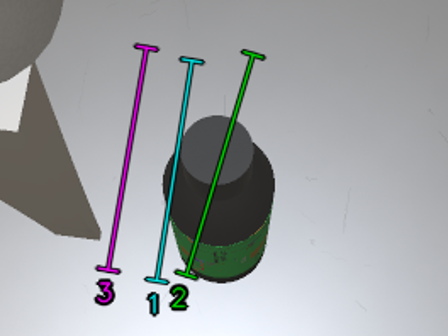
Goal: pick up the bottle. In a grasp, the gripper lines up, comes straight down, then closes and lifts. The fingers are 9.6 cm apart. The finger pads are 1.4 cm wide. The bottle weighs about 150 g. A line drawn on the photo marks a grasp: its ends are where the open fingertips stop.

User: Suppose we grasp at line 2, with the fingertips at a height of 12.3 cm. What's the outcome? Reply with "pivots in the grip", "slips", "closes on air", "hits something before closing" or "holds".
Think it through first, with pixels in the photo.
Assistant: Open fingertips: (186, 274) and (253, 54)
Way in: clear.
The fingers overlap it by 1.4 cm from their tips.
Width at the pads: 2.7 cm
Once gripped, the pads press on it head-on.
Weight: about 150 g
Center of mass: (220, 208), 0.1 cm horizontally from the middle of where it's gripped
The pads can hold that.
Answer: holds
